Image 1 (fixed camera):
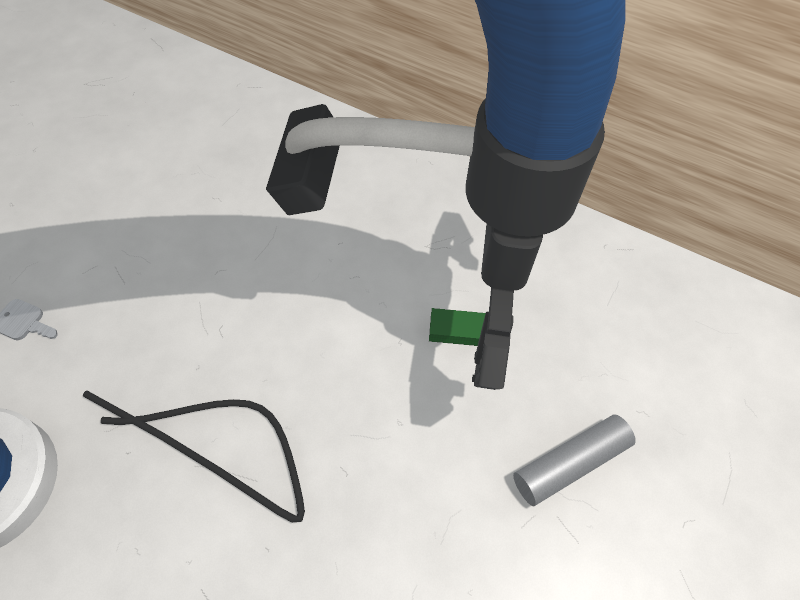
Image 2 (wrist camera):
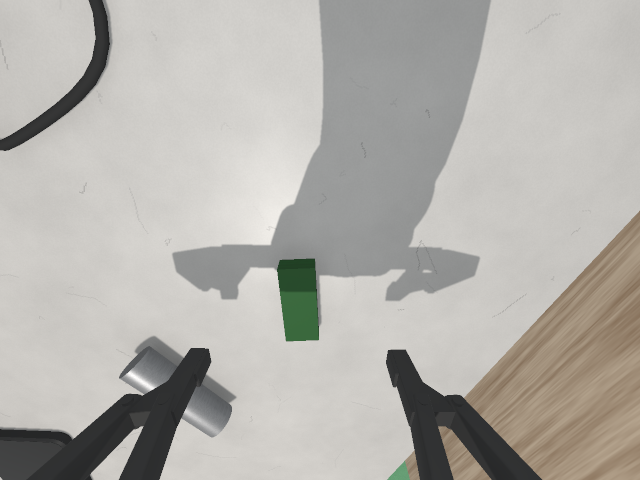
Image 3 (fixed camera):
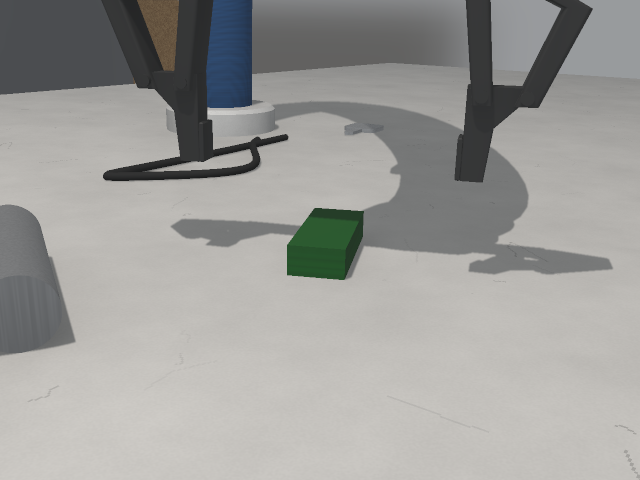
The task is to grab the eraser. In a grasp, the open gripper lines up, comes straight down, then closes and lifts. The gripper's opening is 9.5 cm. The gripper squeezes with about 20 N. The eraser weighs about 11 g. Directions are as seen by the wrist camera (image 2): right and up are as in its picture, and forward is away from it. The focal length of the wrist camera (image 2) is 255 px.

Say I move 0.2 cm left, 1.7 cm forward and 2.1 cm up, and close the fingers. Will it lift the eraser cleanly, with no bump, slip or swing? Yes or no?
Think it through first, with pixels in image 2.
Open fingertips: [218, 307] and [375, 308]
Their height above the table: 1.4 cm
Way in: clear.
Between the pads: nothing. They close 0.2 cm short of it.
Answer: No
